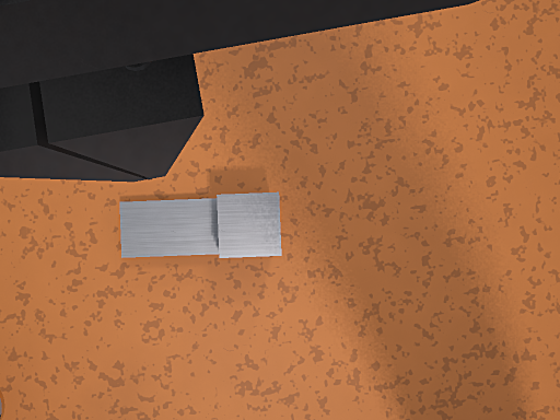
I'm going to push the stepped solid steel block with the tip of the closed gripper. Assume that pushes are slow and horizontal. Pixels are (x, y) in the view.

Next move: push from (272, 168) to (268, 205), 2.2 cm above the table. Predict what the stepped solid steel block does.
It slides, and turns clockwise by about 15° (seen from above).
